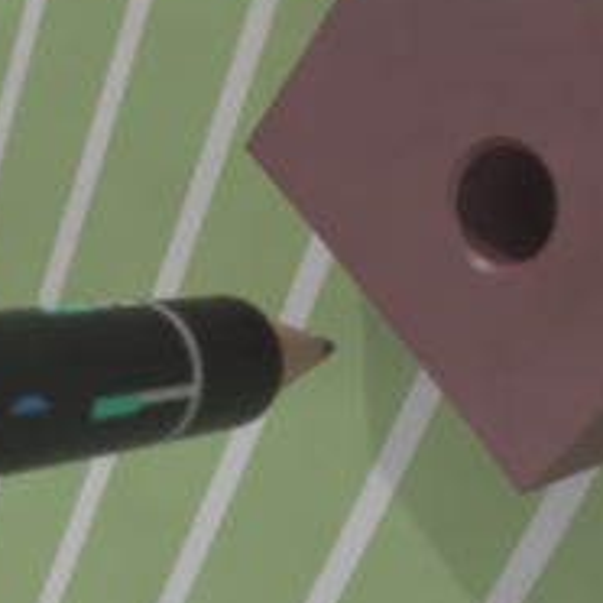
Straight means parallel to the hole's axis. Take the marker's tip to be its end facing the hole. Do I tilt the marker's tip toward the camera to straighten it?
Yes.
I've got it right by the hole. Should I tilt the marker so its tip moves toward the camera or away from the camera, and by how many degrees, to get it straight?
Tip toward the camera, 12°
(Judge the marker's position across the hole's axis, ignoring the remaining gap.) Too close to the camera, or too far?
Too far.
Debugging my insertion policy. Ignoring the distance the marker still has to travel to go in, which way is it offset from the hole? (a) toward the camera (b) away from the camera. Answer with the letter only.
b
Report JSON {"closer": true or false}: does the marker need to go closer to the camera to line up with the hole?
{"closer": true}
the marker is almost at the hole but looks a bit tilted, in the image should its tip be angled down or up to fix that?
its tip should be angled up.
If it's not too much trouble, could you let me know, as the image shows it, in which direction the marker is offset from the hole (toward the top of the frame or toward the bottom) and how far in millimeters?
Toward the bottom of the frame, 17.0 mm
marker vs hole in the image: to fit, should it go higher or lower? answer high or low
high
